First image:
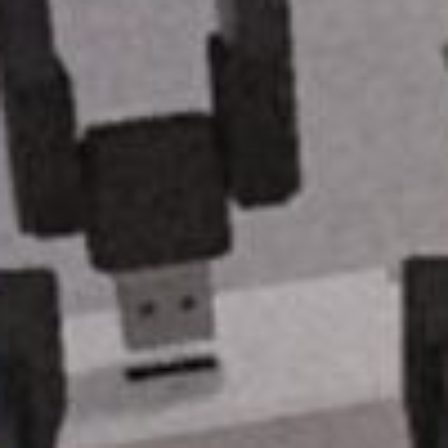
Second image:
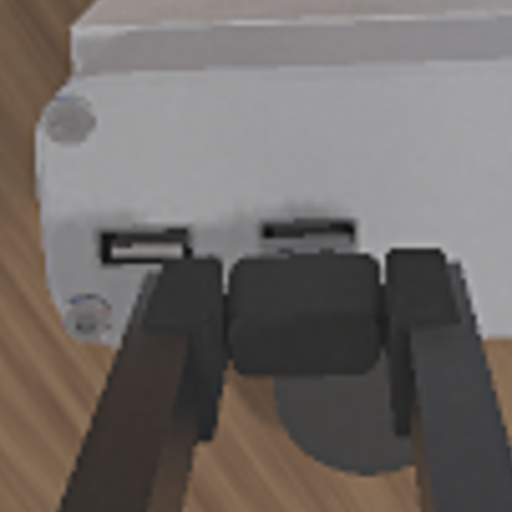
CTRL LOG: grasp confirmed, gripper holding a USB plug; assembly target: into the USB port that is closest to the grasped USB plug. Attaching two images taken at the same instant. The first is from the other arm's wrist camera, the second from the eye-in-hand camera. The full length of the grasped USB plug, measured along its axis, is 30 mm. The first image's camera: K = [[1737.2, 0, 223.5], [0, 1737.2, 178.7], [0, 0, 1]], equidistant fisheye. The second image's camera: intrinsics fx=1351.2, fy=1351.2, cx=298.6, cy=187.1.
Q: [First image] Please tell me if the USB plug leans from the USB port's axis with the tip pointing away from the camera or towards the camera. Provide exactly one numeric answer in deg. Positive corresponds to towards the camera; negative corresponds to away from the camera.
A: -0.2

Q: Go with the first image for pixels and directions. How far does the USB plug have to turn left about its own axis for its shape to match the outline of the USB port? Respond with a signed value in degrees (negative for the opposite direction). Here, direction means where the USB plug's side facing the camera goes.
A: 0.0
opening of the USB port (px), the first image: (171, 369)
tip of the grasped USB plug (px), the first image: (168, 339)
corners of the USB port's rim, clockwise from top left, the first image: (122, 369), (213, 354), (220, 369), (128, 384)
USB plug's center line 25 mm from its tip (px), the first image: (151, 160)
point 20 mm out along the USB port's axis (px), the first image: (157, 229)
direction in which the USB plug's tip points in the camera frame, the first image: [0.08, 0.94, 0.34]
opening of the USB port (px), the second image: (308, 242)
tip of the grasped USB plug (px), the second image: (307, 252)
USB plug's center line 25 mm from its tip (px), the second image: (304, 328)
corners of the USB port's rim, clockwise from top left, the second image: (260, 226), (353, 223), (354, 257), (262, 260)
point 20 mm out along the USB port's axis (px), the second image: (305, 297)
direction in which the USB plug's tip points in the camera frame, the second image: [0.02, -0.29, 0.96]
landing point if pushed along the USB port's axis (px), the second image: (307, 241)
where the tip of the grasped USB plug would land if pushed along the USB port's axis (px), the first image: (171, 369)
